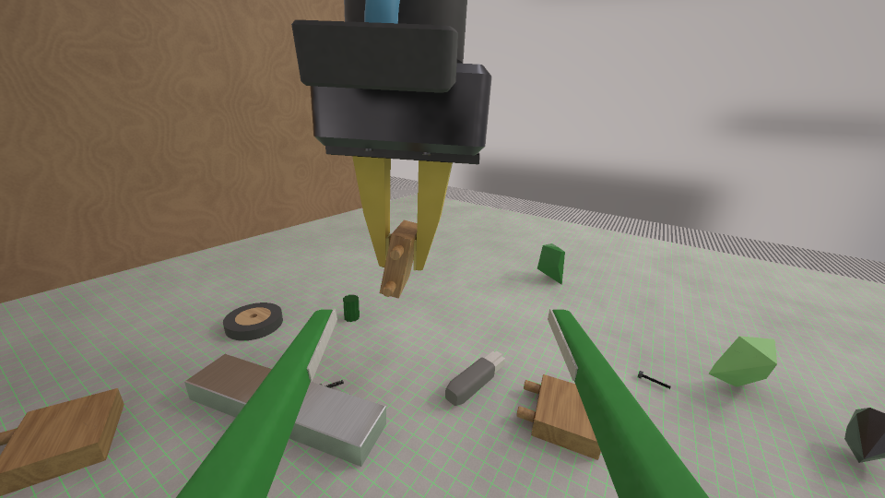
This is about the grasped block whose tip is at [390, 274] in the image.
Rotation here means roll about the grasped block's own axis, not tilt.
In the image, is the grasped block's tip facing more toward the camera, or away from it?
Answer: toward
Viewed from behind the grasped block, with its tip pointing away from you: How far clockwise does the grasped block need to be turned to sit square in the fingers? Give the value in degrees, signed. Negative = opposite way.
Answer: 10.6
